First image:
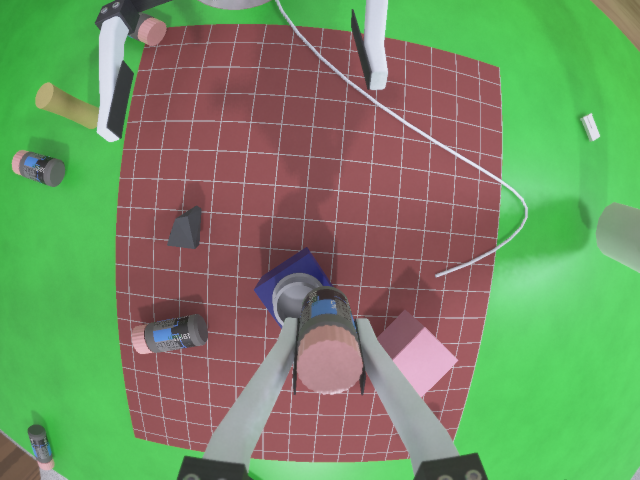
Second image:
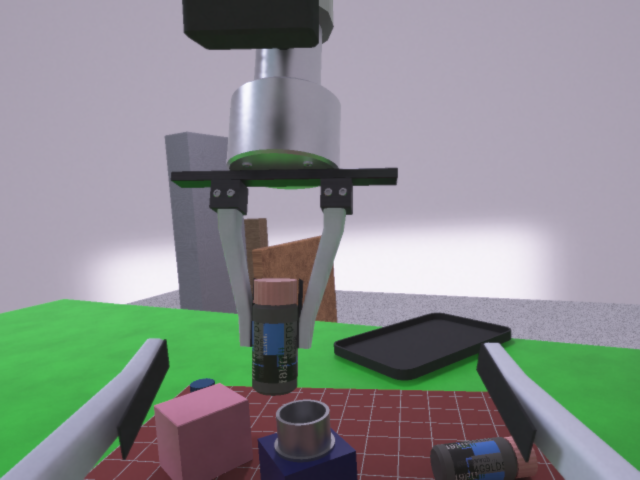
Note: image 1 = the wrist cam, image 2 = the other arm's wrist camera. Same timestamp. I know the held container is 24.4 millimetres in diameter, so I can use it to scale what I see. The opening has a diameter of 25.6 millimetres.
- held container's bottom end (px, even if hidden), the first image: [325, 307]
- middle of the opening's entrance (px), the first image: [299, 307]
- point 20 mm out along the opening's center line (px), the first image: [299, 318]
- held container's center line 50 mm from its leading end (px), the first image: [329, 356]
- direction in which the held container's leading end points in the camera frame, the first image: [-0.02, -0.19, 0.98]
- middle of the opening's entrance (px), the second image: [302, 411]
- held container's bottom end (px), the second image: [275, 389]
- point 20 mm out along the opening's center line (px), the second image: [300, 376]
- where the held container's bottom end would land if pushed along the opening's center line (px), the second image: [277, 415]
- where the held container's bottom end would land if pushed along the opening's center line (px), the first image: [323, 299]

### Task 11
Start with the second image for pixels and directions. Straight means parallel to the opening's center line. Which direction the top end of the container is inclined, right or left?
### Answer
It is inclined to the right.

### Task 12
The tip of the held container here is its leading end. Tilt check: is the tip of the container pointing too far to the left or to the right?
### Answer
left

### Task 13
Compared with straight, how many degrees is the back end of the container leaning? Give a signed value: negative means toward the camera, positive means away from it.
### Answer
+5°

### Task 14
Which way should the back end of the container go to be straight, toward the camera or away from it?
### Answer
Toward the camera, by 5°.

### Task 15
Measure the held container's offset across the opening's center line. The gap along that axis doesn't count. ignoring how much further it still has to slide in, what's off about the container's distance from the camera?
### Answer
it's too close

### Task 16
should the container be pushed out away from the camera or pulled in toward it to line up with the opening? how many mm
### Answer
pushed out away from the camera, 1.3 mm

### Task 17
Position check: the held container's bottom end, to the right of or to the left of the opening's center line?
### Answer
left

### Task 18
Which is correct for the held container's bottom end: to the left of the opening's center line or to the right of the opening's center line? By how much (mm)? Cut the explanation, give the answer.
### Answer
left, 14.0 mm

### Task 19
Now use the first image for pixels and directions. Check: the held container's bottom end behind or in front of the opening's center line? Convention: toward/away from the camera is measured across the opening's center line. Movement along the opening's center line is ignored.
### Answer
in front
